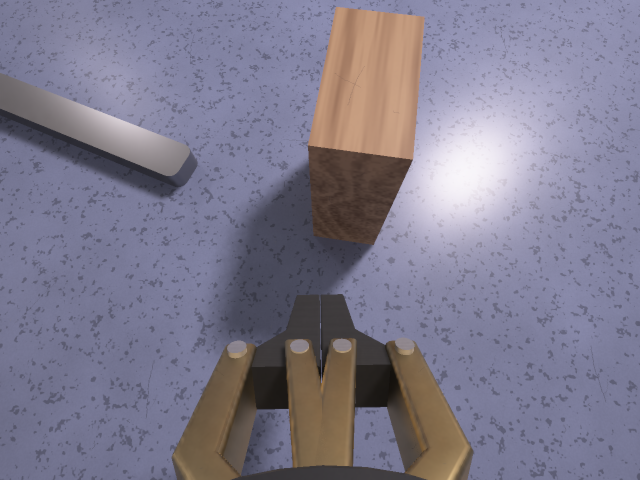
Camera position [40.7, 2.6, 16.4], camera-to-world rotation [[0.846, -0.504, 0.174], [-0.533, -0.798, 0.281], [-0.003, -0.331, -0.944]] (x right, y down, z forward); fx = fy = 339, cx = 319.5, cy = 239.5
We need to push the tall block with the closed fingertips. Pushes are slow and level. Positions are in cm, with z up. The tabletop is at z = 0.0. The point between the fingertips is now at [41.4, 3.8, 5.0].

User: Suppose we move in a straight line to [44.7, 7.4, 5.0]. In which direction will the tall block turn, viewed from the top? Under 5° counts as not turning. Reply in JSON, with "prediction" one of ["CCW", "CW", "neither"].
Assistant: {"prediction": "neither"}

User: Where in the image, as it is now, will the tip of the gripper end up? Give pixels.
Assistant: [343, 183]
